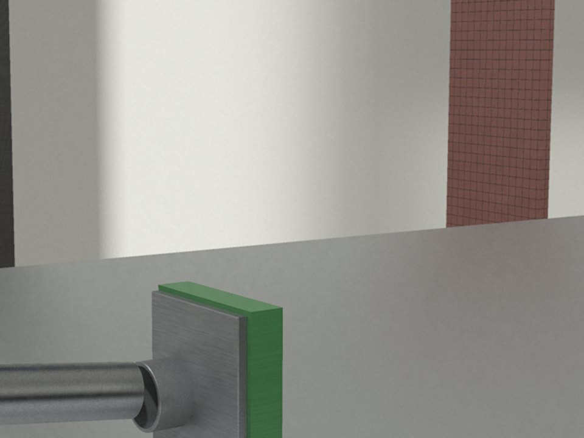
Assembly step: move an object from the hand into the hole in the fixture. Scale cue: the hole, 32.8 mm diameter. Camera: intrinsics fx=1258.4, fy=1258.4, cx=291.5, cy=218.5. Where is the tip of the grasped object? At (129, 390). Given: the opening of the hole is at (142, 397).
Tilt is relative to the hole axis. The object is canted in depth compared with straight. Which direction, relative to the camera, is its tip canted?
Away from the camera

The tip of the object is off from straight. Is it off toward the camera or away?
away

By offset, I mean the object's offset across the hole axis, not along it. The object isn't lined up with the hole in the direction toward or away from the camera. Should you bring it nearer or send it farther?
Farther

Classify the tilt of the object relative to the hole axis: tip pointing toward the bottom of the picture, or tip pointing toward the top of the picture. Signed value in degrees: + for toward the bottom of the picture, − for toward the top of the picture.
7

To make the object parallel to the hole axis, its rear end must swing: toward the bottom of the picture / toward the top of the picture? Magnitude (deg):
7° down

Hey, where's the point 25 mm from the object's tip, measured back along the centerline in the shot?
(85, 391)

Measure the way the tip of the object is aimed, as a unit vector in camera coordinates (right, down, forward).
[0.80, 0.05, 0.60]

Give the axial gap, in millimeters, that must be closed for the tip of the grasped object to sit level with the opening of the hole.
8 mm

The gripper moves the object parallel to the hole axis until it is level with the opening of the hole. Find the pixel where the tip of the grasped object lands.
(143, 387)
